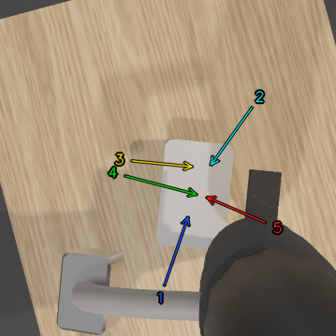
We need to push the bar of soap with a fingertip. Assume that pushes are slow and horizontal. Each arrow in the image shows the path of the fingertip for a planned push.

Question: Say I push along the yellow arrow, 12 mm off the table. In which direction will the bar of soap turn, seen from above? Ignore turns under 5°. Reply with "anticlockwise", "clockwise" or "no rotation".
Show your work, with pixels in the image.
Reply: The push goes from [131, 160] to [191, 166].
In the image, it goes mostly right.
The center of mass is at [195, 193].
The push's line passes above the center of mass.
Pushing right, above the center of mass, turns it clockwise.
Answer: clockwise
